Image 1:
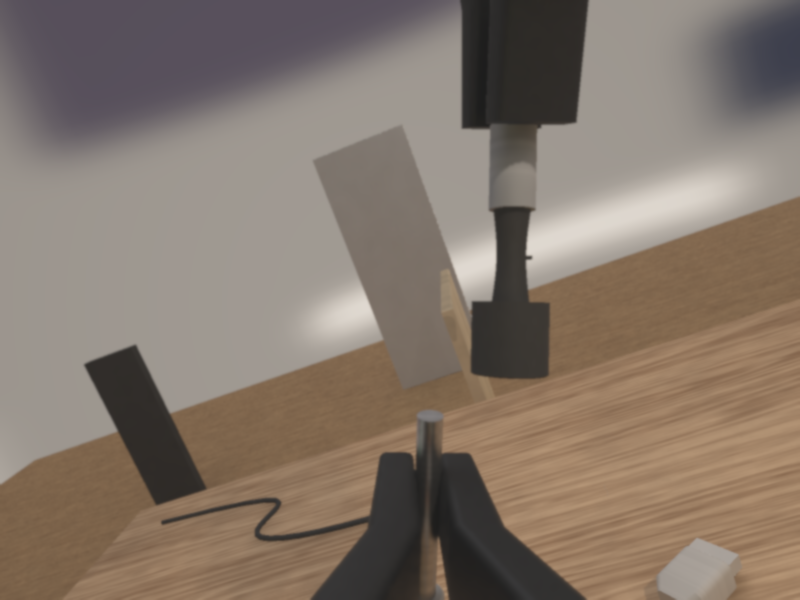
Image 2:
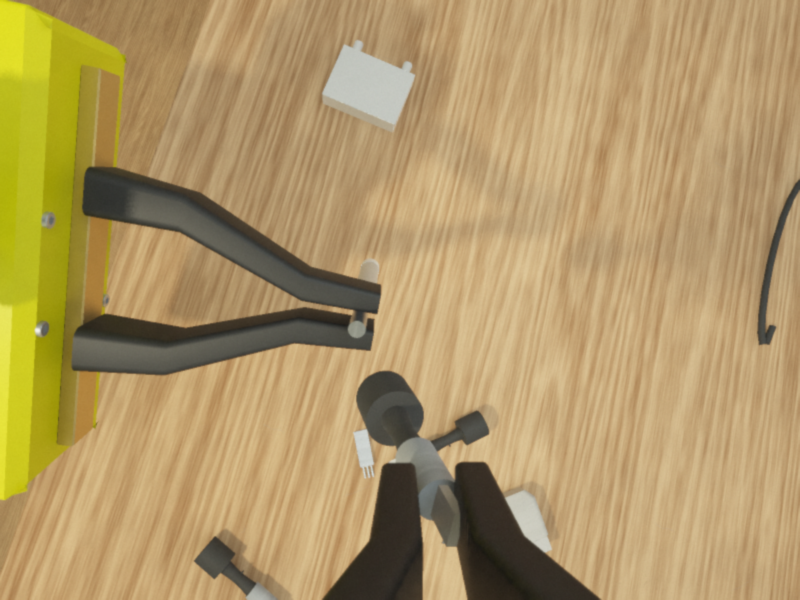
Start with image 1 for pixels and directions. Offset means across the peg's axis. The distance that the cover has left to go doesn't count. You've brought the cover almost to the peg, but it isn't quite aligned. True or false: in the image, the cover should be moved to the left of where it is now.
True

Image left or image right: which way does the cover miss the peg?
Image right

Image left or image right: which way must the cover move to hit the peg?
Image left

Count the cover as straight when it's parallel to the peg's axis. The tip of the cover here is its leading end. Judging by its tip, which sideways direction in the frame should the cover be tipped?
Left

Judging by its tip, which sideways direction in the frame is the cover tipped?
Right

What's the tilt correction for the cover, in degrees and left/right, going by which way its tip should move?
2.2° left

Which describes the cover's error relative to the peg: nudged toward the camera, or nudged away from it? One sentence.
It's nudged away from the camera.

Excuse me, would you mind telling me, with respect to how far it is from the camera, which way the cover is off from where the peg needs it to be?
Too far from the camera

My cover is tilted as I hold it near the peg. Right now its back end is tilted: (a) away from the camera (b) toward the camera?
a

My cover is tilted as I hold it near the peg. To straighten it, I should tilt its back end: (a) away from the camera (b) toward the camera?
b
